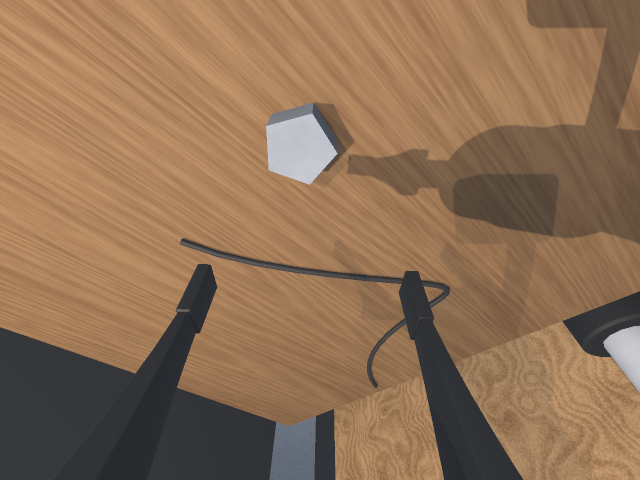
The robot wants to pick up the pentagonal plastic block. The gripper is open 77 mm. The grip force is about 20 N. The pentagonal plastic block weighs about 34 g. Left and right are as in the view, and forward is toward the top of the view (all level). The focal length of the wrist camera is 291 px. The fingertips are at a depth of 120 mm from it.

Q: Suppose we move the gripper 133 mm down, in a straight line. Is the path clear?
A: No.

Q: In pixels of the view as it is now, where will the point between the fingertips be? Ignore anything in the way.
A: [316, 149]

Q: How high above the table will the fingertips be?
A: -7 mm

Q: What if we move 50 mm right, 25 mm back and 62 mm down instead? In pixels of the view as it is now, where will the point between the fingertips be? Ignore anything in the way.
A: [393, 233]

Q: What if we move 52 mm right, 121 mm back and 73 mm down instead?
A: [375, 312]

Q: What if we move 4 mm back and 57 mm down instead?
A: [313, 210]

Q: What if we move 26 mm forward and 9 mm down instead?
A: [307, 214]
